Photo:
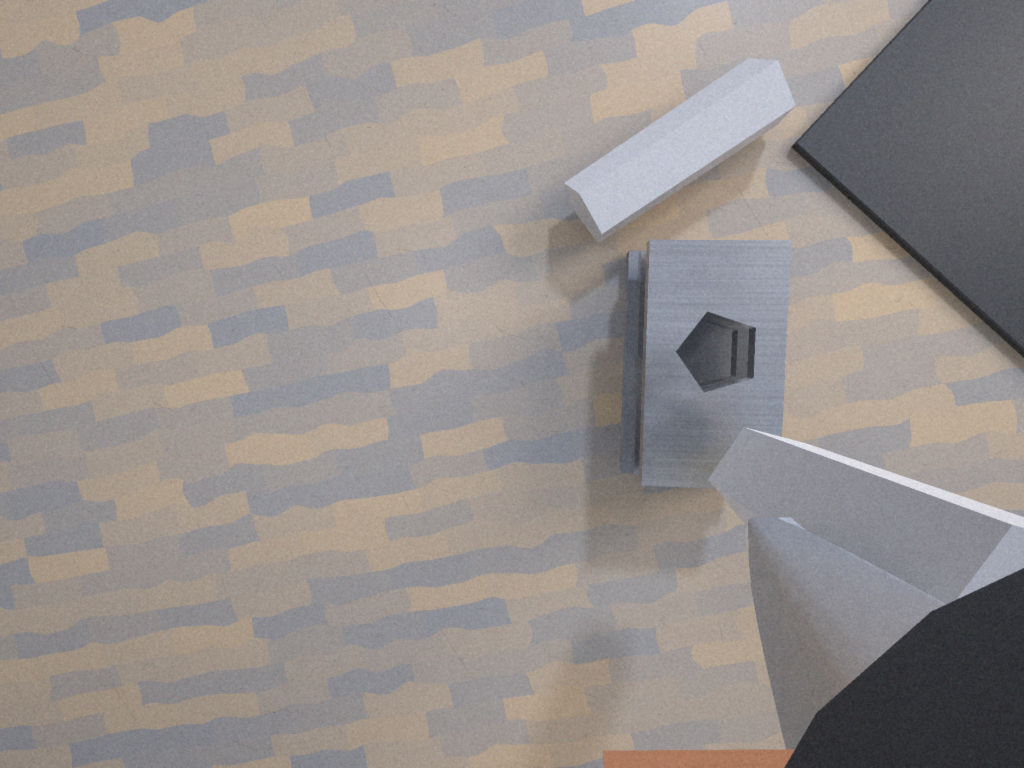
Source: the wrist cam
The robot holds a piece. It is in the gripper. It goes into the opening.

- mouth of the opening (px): x=719, y=352
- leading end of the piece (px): x=763, y=477
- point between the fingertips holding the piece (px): x=865, y=533
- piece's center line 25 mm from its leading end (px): x=811, y=504
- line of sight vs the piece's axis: 24°
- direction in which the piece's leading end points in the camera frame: [0.07, -0.05, 1.00]
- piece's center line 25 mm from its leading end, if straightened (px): x=810, y=504
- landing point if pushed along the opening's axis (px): x=714, y=449
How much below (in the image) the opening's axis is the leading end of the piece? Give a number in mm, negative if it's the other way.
31.0
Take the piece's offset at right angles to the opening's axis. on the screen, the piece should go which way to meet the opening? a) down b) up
b
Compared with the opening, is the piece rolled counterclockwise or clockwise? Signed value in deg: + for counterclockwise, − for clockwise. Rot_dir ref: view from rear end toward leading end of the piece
5
